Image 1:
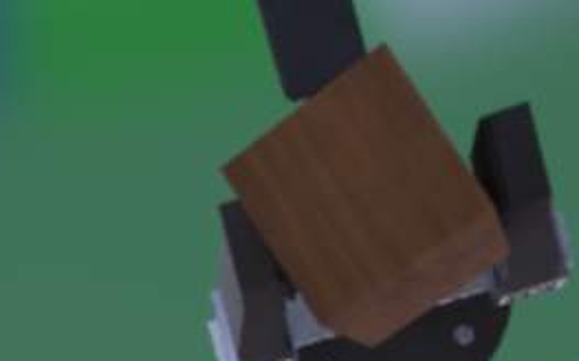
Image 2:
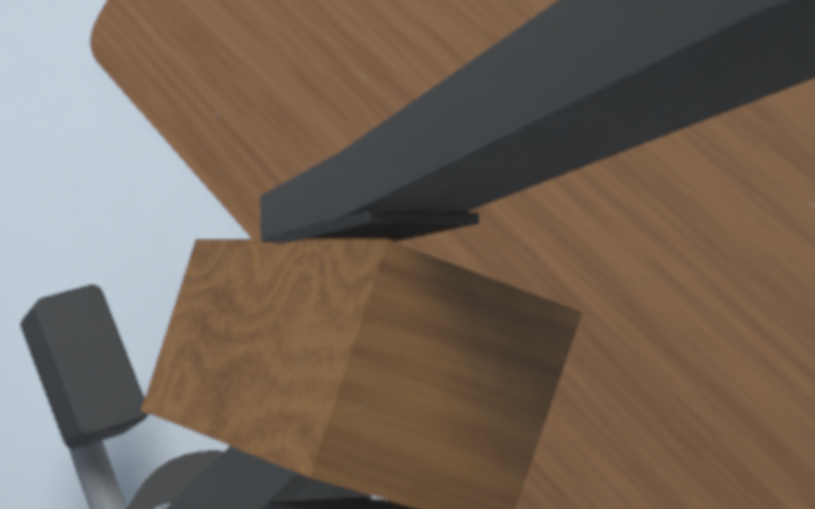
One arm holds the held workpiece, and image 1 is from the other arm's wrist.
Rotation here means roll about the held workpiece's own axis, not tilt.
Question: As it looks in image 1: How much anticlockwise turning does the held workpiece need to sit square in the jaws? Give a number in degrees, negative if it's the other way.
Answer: -17.4
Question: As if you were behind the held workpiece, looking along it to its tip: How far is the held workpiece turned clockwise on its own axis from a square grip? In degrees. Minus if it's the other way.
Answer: 17.4
